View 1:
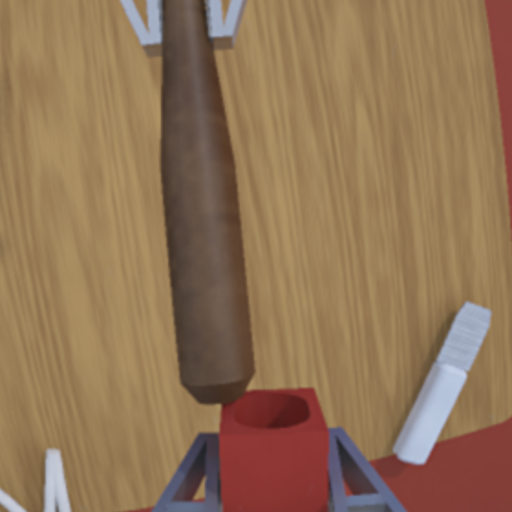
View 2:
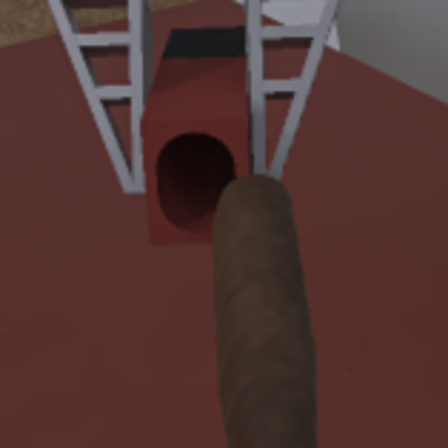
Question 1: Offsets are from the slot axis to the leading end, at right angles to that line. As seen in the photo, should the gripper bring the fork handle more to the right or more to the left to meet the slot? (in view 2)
It should bring it more to the left.
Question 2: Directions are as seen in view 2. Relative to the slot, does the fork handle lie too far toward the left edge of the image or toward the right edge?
It lies too far toward the right edge.
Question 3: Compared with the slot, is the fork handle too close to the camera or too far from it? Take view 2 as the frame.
Too far
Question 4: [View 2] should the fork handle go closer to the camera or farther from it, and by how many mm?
closer to the camera, 2.4 mm
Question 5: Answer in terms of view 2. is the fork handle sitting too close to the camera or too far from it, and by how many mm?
too far from the camera, 2.4 mm
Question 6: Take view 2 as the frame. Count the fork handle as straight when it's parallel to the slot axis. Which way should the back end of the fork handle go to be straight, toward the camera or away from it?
Toward the camera, by 8°.
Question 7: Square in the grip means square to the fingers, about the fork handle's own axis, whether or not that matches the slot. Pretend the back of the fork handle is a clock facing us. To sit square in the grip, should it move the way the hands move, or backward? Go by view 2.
It should move backward, 17°.
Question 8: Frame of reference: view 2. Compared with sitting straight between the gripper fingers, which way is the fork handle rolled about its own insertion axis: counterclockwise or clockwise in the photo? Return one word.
clockwise
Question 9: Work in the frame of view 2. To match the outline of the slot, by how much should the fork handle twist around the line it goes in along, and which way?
Anticlockwise, 17°.
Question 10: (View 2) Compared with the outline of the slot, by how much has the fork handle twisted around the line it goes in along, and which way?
Clockwise, 17°.
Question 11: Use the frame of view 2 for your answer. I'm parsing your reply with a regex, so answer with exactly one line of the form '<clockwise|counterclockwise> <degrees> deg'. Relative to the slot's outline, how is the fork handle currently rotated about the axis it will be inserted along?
clockwise 17 deg
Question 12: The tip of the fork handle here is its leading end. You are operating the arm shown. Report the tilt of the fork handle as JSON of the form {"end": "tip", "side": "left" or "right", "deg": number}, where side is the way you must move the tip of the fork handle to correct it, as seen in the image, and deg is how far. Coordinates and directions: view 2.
{"end": "tip", "side": "right", "deg": 5}
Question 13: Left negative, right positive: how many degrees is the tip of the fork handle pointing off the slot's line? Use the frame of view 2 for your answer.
-5°
